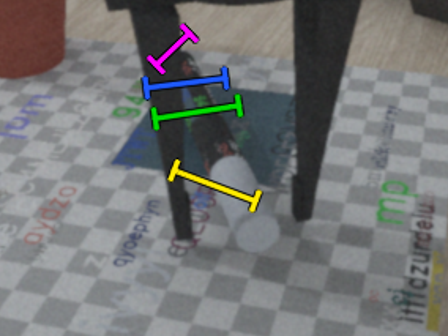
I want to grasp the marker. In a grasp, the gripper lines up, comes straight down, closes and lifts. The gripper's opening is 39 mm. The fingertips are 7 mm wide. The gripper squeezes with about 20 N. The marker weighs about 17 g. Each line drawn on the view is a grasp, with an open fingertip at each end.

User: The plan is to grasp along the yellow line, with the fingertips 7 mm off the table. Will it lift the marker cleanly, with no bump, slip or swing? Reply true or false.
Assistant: false
